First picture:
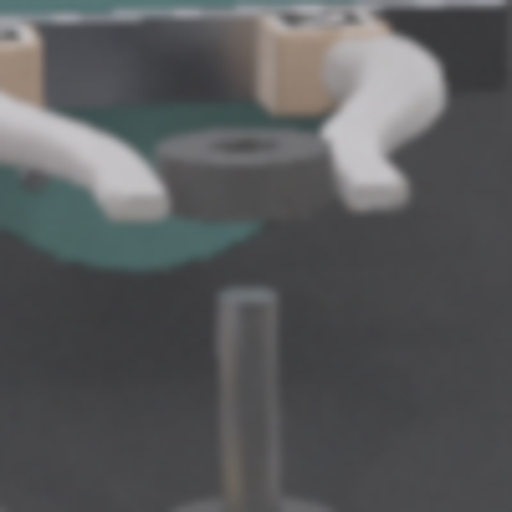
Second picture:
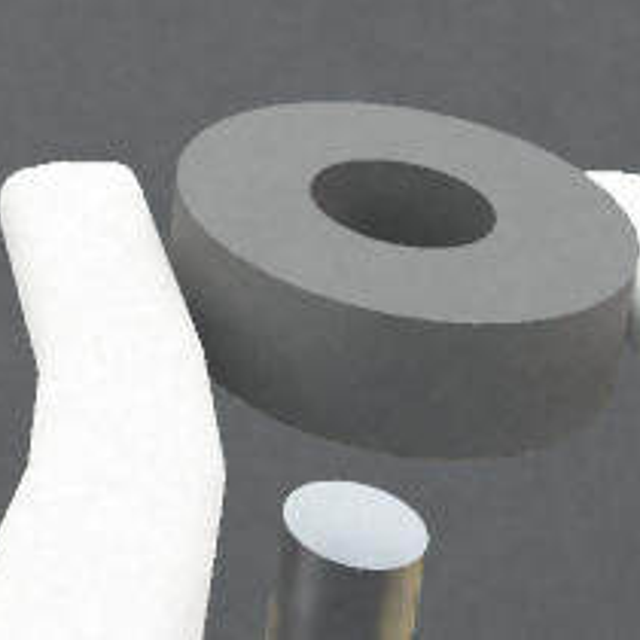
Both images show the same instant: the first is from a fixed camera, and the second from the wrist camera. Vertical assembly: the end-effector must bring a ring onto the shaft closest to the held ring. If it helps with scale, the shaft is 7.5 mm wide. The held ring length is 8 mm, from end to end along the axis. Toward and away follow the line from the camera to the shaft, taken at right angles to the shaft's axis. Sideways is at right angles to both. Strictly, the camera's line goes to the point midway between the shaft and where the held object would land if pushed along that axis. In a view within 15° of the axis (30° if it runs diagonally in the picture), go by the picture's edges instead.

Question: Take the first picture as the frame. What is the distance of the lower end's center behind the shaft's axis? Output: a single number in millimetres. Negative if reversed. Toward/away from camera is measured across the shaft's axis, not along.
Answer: 0.1
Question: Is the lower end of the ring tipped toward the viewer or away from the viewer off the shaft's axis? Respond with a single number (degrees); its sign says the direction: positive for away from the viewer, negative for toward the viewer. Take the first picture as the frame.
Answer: 0
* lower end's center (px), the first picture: (245, 204)
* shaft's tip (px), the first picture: (246, 295)
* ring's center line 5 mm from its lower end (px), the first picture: (244, 166)
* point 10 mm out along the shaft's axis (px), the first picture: (245, 219)
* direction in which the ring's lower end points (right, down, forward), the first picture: [0.05, 0.98, 0.19]
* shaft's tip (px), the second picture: (355, 523)
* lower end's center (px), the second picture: (382, 332)
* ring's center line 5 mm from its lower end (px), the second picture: (395, 248)
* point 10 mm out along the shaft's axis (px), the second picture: (379, 364)
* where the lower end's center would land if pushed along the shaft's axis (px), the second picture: (353, 524)
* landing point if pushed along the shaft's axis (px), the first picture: (247, 295)
